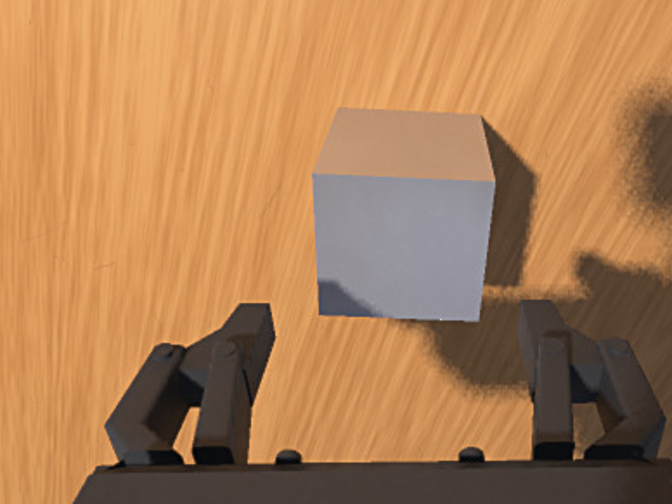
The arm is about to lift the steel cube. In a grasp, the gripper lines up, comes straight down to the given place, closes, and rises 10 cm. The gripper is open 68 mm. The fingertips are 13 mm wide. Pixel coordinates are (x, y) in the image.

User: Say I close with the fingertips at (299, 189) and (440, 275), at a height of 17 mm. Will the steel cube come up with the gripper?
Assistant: No
